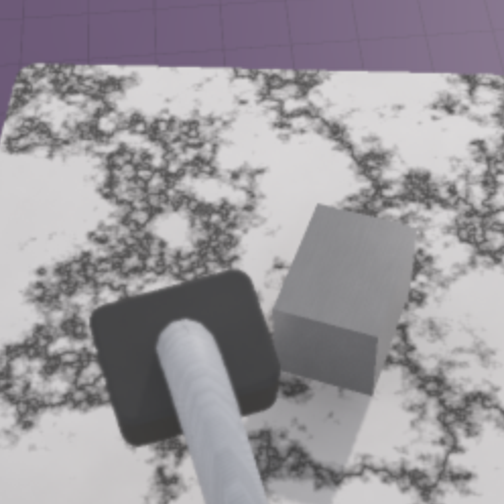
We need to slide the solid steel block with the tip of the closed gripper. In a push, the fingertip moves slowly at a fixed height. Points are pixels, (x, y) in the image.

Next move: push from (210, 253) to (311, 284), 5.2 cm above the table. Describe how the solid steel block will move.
It slides, and turns counterclockwise by about 30° (seen from above).
